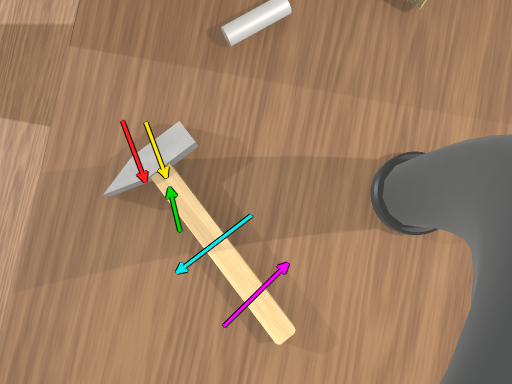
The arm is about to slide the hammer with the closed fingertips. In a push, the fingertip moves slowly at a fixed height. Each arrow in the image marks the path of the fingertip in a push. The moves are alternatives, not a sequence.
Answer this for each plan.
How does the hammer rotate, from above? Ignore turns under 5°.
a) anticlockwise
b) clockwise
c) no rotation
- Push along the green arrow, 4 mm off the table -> a
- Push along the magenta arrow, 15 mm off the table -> a
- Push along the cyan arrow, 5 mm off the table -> b
